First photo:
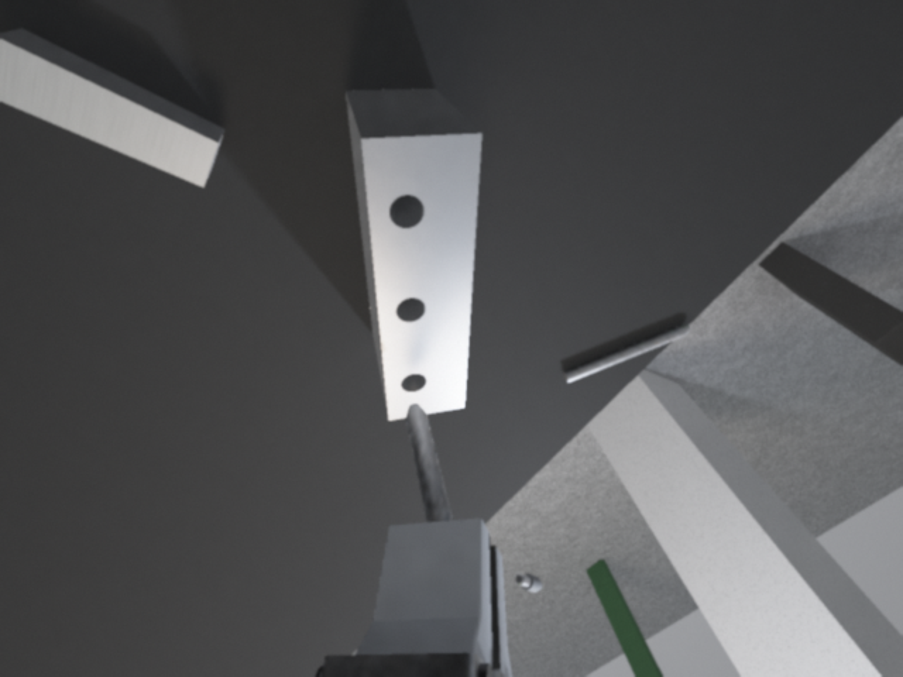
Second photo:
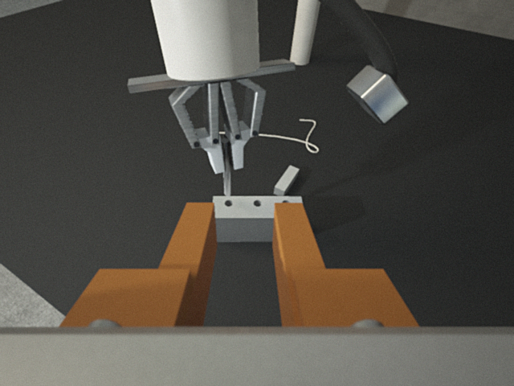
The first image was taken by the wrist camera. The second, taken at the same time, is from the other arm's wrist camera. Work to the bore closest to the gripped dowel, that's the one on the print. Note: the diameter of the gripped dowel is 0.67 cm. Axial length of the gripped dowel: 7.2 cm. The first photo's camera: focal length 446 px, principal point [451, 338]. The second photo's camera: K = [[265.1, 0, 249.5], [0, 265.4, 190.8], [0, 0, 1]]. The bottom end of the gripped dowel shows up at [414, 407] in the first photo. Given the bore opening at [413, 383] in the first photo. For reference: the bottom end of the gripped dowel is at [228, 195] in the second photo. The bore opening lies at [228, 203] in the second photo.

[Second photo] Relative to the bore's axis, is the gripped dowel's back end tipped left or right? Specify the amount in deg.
Left, 1 deg
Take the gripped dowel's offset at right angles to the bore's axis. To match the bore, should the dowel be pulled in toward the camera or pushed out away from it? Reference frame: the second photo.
Pulled in
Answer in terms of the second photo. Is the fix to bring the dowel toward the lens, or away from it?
Toward the lens, 1.9 mm.
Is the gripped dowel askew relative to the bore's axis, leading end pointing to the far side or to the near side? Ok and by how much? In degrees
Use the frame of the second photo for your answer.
Near side, 1 deg
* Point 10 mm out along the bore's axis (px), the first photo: [419, 404]
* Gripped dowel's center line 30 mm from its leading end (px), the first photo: [432, 489]
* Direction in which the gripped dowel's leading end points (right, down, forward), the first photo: [-0.23, -0.63, 0.74]
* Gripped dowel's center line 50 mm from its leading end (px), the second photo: [226, 160]
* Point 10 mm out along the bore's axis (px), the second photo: [228, 197]
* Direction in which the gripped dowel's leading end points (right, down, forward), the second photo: [-0.03, 0.65, 0.76]
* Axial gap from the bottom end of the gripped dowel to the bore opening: 10.2 mm
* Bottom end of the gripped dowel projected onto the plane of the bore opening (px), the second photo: [228, 201]
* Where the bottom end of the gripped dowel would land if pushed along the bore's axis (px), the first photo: [408, 385]
